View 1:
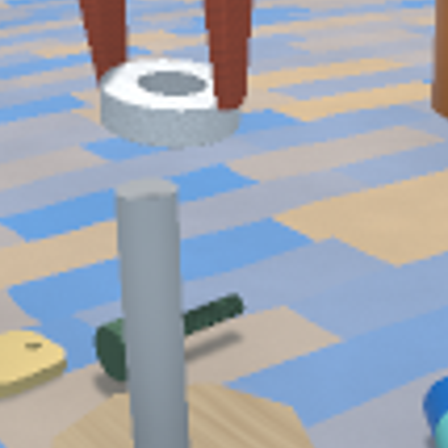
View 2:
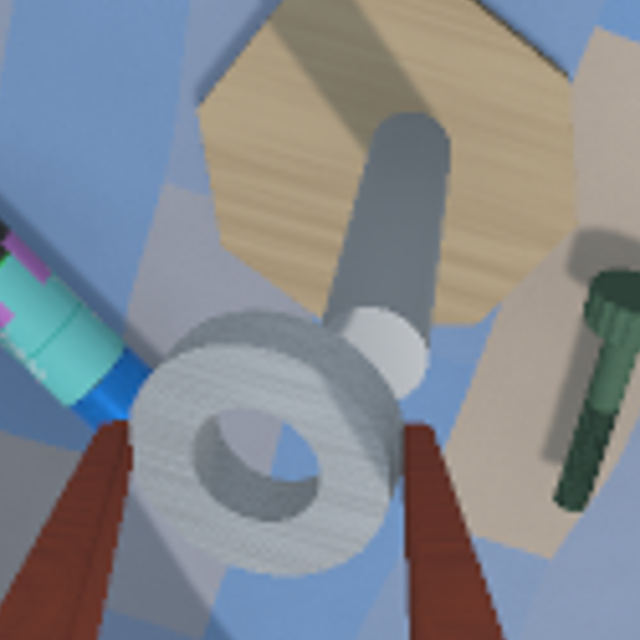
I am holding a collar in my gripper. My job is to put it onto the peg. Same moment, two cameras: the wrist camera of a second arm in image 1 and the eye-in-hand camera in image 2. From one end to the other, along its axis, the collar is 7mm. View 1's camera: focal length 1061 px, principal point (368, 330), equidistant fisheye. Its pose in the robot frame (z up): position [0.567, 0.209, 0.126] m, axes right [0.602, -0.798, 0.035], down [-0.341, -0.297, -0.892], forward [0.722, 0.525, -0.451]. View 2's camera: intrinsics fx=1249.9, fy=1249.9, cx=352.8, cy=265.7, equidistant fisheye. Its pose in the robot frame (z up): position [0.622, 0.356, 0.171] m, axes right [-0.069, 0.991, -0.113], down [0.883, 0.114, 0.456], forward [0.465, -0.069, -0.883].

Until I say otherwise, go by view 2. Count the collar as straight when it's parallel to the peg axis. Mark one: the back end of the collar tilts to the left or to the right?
left
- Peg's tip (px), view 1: (146, 188)
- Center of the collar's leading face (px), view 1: (169, 119)
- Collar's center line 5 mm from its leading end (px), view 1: (171, 93)
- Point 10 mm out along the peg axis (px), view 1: (144, 136)
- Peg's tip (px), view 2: (370, 357)
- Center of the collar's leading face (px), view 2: (278, 426)
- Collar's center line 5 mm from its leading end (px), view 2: (261, 455)
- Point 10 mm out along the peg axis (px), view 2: (360, 411)
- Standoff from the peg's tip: 14.5 mm
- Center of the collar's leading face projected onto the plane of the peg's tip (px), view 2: (301, 347)
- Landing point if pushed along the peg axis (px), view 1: (172, 197)
